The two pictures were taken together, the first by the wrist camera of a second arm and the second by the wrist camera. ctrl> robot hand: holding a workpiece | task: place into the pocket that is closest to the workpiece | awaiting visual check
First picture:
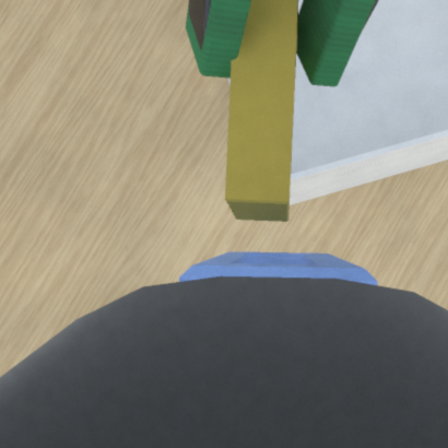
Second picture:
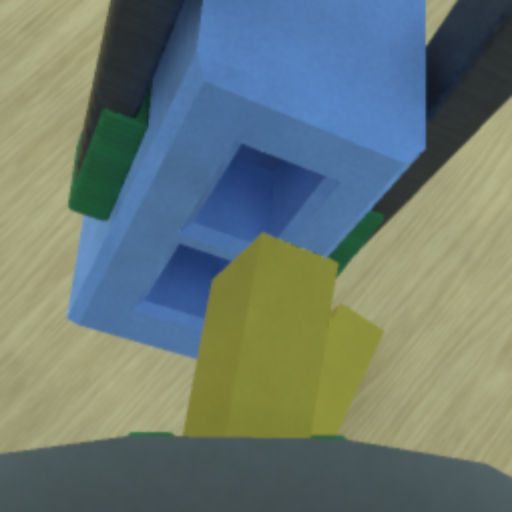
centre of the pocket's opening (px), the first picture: (274,260)
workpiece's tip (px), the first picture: (259,212)
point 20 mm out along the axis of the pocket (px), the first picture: (276,172)
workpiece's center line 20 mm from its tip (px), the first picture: (263,125)
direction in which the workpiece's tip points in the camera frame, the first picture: [-0.05, 1.00, -0.01]
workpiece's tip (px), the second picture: (272,269)
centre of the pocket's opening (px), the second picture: (255,209)
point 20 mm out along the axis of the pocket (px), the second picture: (247,311)
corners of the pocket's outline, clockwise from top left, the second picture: (241,152), (325,185), (268,257), (191,231)
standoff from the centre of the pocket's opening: 11.0 mm
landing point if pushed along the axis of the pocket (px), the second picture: (276,215)
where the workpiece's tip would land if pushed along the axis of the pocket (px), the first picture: (258,260)
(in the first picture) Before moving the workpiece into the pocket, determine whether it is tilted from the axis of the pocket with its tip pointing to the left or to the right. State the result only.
left
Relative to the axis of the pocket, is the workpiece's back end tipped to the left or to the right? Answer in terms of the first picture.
right
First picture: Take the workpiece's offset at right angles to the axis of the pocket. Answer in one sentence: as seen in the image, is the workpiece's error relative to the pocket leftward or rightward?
Its error is leftward.
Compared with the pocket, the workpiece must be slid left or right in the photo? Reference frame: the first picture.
Right
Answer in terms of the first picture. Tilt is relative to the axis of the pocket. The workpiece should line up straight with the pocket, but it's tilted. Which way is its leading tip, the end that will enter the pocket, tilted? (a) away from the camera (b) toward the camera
b
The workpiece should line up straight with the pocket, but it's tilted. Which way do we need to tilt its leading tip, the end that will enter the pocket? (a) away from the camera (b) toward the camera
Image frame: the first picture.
a
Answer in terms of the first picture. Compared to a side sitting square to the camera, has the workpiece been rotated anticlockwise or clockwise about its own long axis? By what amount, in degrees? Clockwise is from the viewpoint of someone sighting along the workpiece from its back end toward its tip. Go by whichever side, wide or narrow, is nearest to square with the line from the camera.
clockwise, 4.1°
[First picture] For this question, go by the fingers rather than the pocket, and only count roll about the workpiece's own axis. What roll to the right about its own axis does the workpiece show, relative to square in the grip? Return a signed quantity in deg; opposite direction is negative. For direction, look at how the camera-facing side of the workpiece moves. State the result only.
-24.2
